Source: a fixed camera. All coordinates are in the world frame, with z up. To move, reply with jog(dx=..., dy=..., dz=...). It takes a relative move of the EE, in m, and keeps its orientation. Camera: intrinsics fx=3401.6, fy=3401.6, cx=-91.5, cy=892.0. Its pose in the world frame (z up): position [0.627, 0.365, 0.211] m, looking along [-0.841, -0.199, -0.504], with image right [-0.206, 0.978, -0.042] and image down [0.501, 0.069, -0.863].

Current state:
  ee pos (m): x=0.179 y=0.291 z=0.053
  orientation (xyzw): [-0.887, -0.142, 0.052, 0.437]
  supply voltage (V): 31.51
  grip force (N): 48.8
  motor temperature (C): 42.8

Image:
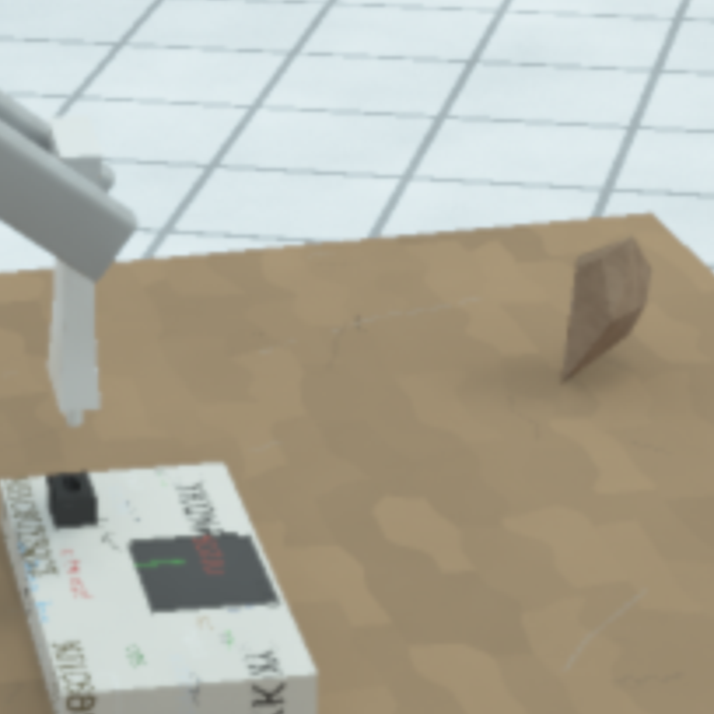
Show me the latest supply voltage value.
31.51 V

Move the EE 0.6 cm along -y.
jog(dx=0.000, dy=-0.006, dz=0.000)
